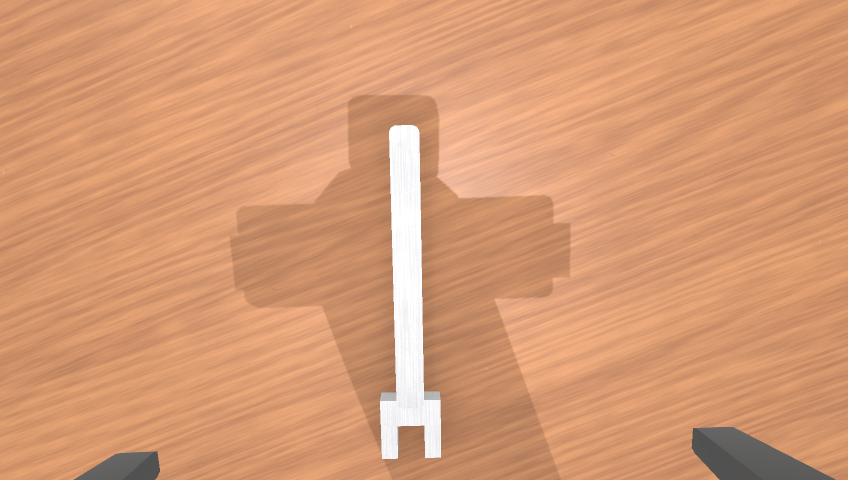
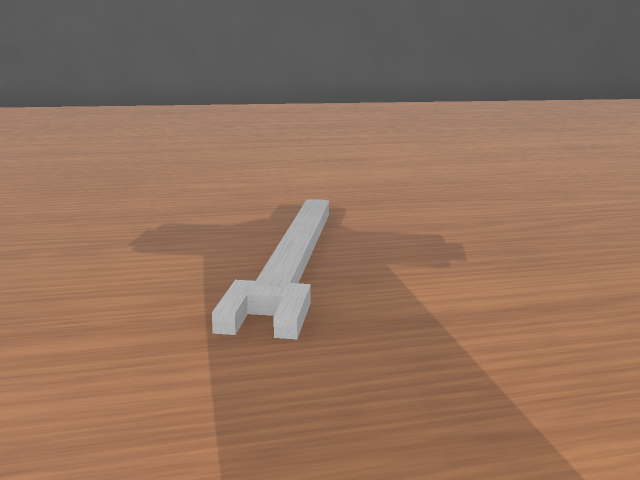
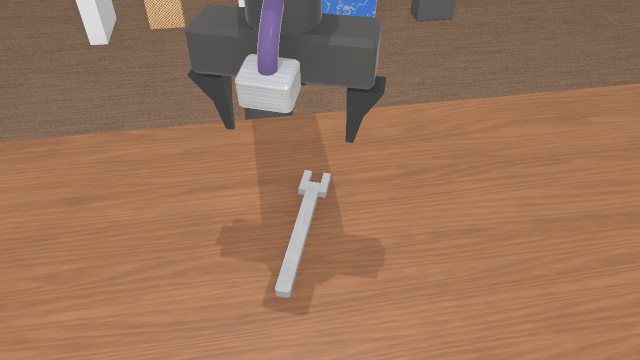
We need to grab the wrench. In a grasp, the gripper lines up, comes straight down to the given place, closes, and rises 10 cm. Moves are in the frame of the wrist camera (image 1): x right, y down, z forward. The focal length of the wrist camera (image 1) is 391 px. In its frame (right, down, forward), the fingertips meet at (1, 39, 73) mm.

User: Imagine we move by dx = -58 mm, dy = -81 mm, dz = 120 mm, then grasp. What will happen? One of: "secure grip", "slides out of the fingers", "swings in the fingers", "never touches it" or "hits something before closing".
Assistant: hits something before closing
